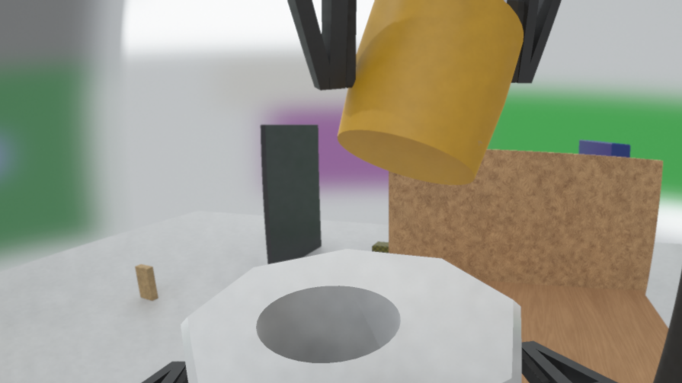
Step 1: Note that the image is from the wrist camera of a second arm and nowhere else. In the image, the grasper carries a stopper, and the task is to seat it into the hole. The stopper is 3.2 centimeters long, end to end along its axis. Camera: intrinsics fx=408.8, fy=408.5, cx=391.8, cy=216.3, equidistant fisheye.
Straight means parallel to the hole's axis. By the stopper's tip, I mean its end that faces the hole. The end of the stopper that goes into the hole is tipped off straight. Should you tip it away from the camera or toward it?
away

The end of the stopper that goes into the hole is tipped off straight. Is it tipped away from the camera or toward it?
toward

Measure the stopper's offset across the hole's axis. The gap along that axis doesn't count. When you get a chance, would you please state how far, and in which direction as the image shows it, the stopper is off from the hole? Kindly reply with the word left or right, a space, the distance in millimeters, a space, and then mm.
right 16 mm

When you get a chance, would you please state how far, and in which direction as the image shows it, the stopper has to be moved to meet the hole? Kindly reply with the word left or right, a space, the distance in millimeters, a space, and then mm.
left 16 mm

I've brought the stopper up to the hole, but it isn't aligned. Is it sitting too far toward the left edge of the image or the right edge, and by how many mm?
The right edge, 16 mm

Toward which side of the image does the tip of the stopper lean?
Left

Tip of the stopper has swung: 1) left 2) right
1

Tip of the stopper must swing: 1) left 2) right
2
